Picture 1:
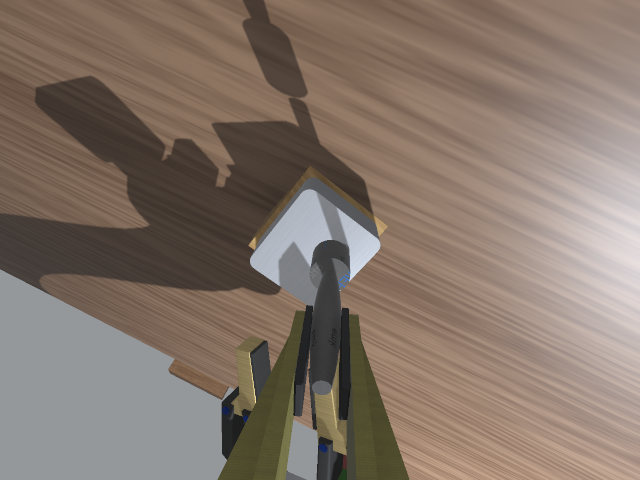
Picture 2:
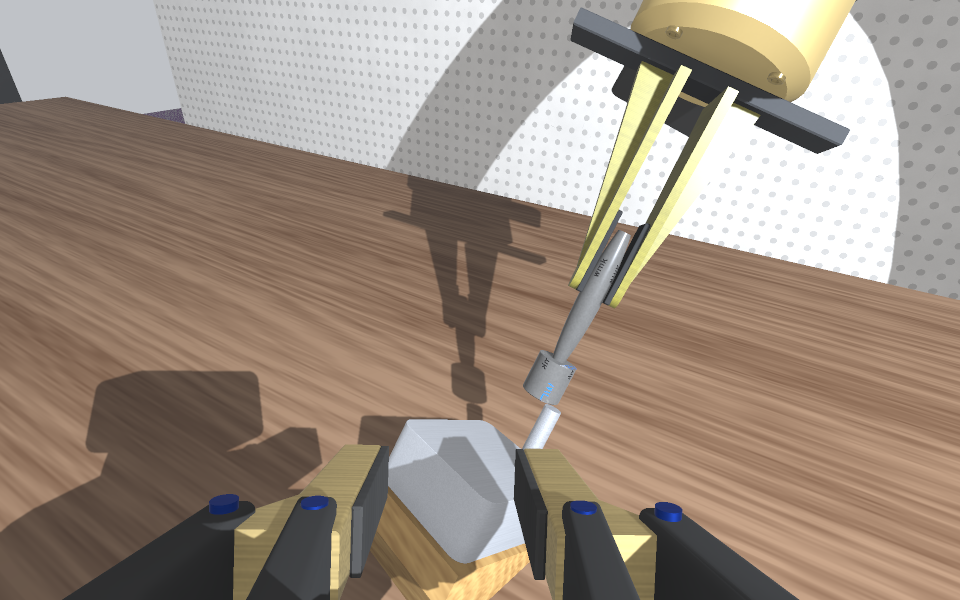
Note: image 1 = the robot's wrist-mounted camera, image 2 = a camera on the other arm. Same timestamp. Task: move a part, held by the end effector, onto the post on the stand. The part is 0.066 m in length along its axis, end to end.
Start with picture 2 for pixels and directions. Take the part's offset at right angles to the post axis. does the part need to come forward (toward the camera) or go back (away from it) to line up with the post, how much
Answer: forward, 8 mm
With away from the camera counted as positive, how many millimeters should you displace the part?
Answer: -8 mm
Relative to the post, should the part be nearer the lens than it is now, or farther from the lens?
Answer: Nearer
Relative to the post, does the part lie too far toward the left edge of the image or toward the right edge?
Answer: It lies too far toward the left edge.
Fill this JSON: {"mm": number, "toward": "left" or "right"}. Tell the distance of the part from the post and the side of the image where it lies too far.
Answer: {"mm": 6, "toward": "left"}
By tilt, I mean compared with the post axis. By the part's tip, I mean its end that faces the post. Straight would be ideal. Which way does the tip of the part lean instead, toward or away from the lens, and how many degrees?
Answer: Away from the lens, 3°
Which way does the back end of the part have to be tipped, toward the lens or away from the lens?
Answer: Away from the lens
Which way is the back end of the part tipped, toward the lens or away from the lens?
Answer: Toward the lens
